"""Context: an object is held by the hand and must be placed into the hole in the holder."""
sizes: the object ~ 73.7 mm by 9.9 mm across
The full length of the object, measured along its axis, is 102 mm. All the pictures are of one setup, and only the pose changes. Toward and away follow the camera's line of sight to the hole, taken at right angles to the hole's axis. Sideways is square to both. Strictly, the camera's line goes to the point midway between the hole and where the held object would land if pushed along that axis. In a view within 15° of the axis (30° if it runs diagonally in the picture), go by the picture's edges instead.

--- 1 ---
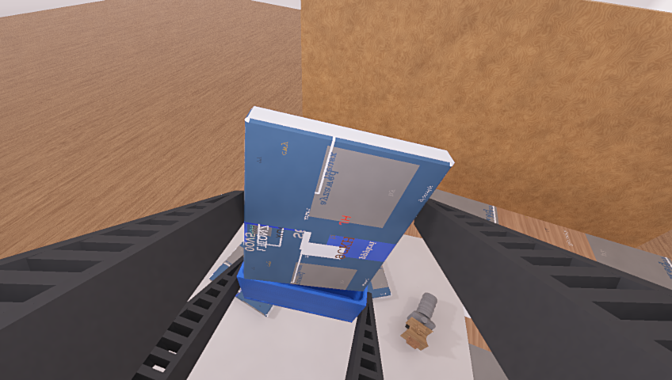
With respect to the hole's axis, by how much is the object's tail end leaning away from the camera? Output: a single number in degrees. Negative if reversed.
7

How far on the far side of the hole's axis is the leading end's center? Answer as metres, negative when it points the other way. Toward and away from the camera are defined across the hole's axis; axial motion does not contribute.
-0.0031

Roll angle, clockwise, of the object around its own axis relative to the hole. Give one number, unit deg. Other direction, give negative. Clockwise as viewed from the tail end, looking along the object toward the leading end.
-9

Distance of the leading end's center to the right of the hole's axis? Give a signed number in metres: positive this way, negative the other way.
0.0010
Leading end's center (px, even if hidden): [306, 278]

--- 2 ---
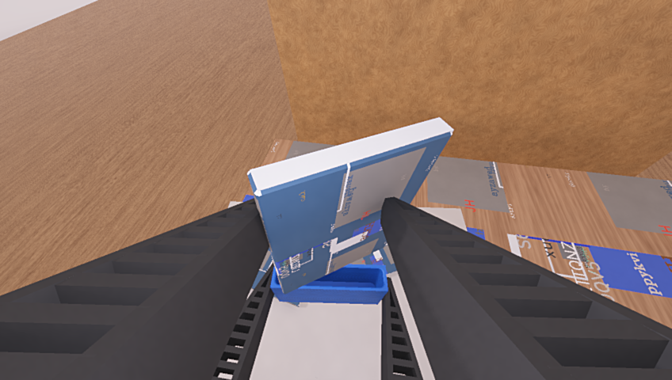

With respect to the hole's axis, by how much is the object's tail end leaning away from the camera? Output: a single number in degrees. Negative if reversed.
1

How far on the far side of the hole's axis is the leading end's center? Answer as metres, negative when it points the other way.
0.0024

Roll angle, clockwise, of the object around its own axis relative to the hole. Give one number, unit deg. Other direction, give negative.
-28

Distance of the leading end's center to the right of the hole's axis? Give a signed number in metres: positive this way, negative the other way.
0.0029
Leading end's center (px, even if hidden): [335, 262]

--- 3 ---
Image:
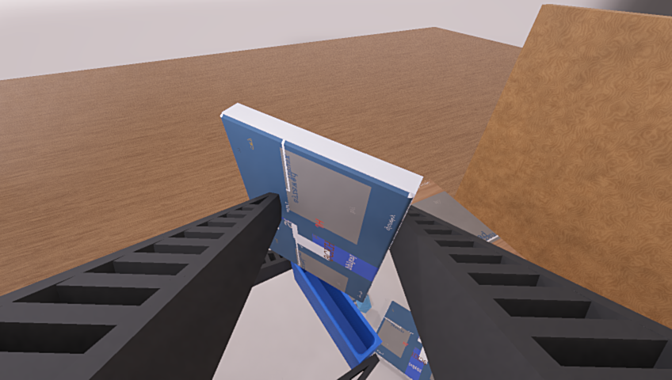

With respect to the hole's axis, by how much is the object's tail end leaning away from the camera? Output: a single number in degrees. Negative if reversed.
-3

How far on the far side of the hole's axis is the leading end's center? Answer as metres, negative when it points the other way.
0.0105

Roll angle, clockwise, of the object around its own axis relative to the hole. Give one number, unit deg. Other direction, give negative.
-25

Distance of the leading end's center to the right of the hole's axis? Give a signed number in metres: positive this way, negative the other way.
-0.0109
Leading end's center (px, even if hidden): [314, 267]

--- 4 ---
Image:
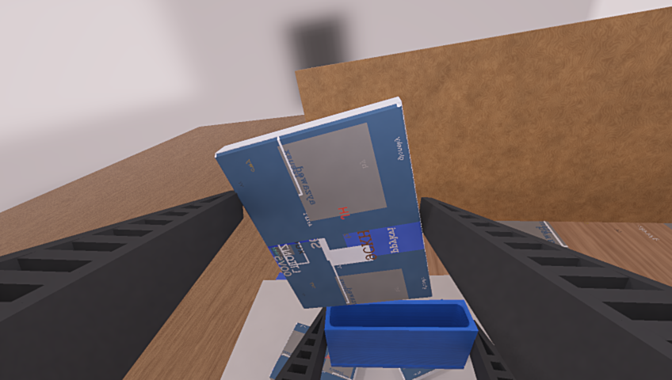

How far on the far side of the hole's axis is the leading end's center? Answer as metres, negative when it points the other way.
0.0017

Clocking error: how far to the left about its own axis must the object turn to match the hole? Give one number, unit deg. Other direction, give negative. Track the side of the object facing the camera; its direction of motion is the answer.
-3

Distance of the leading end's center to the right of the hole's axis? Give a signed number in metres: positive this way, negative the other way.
-0.0185
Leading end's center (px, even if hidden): [364, 296]

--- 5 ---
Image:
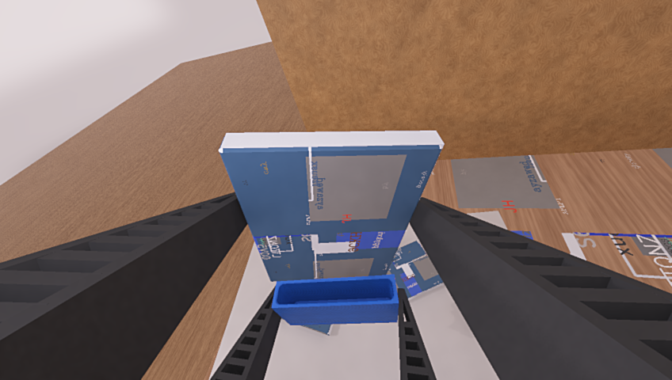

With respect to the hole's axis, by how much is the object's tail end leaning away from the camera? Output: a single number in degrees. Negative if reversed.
-5

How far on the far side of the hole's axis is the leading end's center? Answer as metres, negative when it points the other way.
0.0070

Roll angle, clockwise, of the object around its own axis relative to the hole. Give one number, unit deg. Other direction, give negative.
-5
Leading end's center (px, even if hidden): [329, 271]

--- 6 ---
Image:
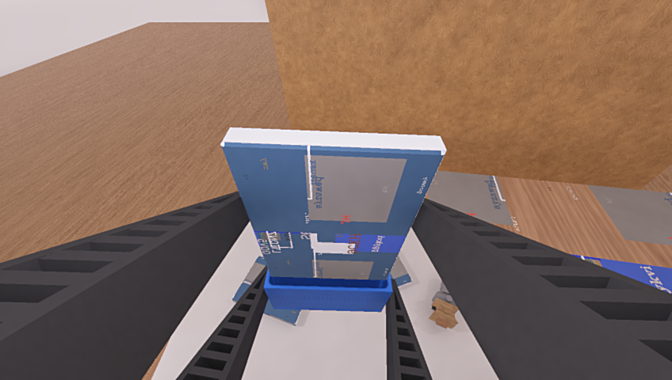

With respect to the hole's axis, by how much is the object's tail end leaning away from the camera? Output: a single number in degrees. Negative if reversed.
0

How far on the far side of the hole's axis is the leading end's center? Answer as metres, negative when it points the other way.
0.0000

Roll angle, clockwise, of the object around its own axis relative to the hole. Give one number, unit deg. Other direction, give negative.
0

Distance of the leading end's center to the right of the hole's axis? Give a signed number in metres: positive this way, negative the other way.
0.0000
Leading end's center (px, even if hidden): [329, 271]
